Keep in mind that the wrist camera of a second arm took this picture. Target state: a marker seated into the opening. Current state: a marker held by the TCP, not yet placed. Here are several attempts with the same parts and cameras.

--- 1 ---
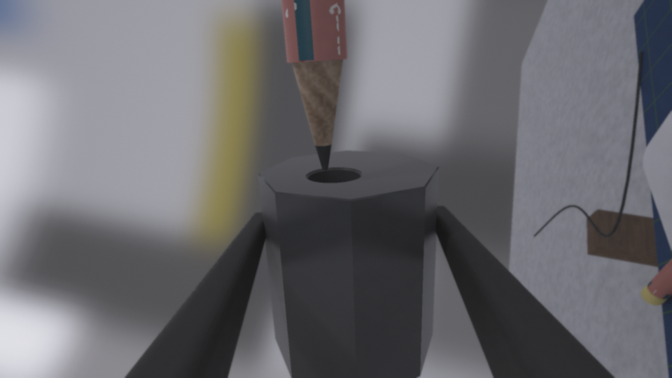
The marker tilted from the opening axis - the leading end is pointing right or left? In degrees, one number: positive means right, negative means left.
+1

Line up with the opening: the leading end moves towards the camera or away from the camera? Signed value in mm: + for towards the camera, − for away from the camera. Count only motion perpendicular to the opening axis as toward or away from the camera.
-8.6

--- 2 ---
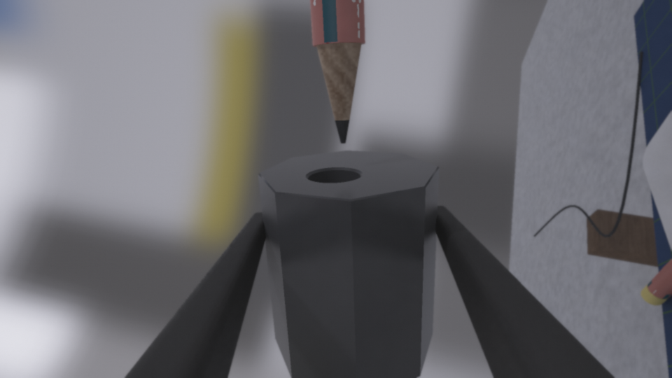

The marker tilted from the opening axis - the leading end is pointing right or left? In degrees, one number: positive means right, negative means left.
0

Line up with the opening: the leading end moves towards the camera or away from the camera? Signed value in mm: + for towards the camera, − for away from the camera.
+5.4

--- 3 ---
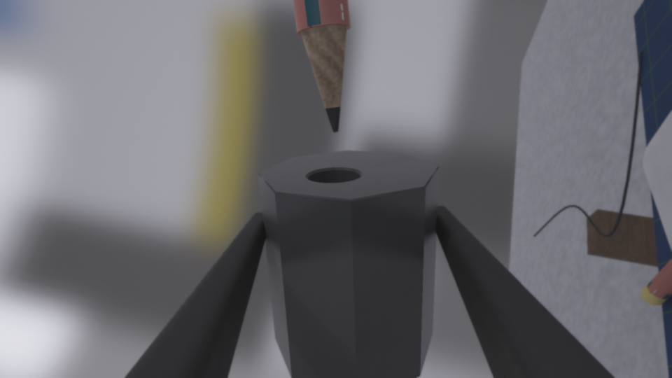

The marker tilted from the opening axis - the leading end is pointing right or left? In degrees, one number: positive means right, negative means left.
+4

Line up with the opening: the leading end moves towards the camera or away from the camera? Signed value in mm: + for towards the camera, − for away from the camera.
+1.9

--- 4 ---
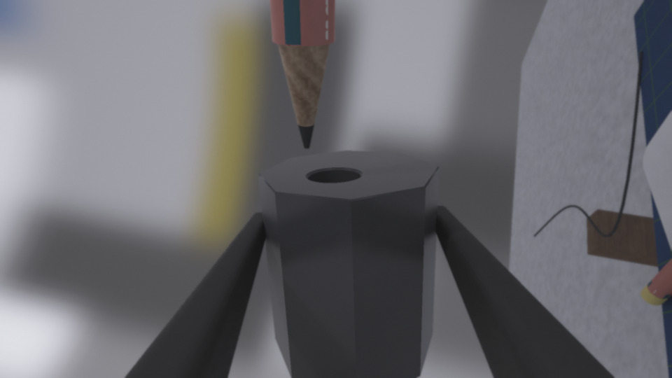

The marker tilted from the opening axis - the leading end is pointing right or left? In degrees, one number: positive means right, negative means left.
-2

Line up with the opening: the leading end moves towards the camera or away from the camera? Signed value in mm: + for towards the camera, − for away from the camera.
-4.7

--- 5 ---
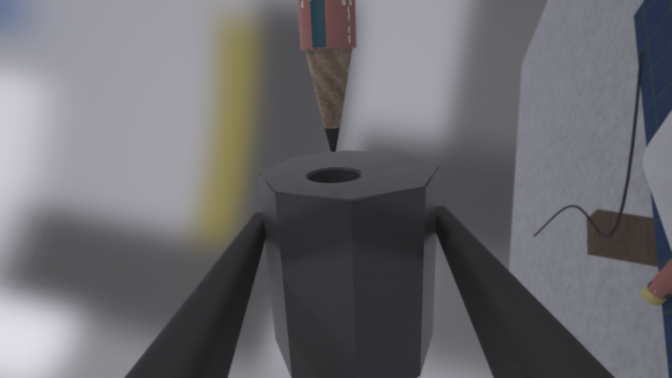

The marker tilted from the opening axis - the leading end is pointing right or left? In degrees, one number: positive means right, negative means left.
0

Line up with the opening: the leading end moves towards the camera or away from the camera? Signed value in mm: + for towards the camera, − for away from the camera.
0.0

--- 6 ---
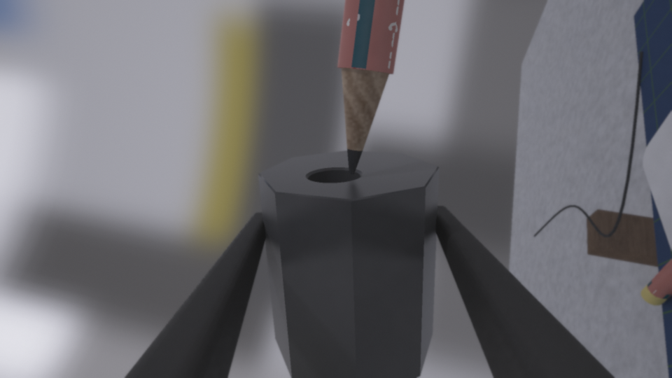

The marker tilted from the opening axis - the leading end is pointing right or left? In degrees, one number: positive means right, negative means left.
-9

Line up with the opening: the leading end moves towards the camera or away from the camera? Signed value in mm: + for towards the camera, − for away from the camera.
-4.3

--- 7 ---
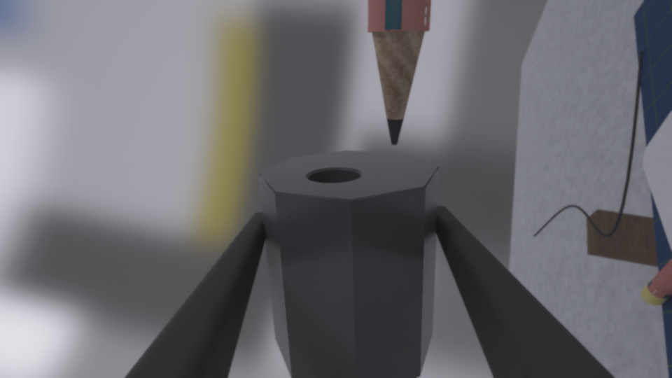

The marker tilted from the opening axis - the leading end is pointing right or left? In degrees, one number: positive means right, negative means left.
-2

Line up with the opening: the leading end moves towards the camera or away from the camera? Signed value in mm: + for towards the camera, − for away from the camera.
-6.6
